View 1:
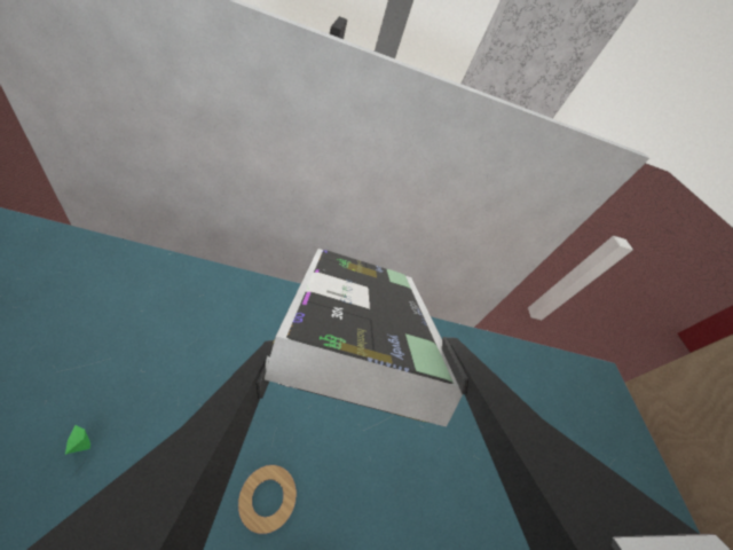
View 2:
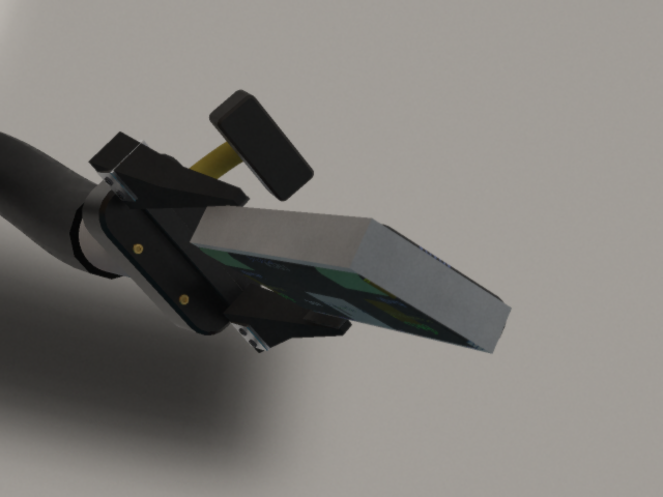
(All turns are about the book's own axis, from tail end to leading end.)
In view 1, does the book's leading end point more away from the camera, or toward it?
away
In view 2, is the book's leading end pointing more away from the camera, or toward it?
toward
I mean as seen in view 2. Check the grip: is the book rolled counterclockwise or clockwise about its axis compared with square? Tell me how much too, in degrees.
counterclockwise, 18.8°
